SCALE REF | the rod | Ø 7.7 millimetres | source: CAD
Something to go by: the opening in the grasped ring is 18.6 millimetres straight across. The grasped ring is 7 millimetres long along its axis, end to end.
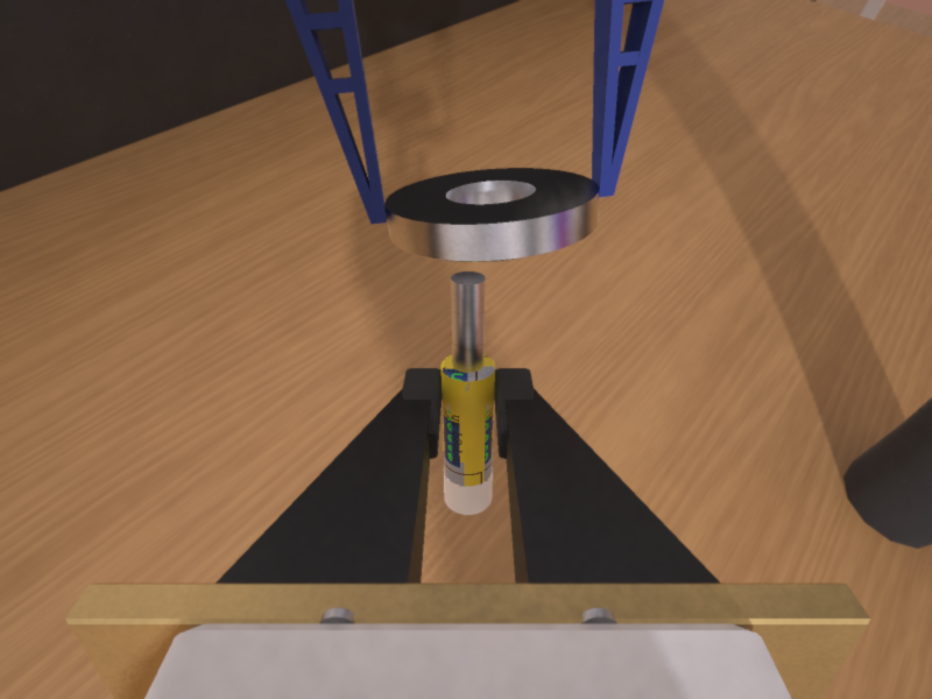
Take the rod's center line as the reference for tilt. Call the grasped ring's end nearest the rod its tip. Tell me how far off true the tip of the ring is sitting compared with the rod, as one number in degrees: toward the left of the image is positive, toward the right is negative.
-4°

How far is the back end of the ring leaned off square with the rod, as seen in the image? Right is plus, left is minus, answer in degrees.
-4°

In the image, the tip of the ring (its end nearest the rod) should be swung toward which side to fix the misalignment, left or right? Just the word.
left

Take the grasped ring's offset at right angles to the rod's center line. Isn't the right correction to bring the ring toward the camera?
Yes

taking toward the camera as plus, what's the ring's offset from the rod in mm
-1.5 mm

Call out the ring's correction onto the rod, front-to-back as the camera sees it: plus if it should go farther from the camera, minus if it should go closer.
-1.5 mm

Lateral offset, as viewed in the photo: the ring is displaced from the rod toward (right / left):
Right

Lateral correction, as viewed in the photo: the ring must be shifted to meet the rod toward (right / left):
Left

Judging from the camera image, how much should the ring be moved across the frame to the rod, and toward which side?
5.1 mm toward the left
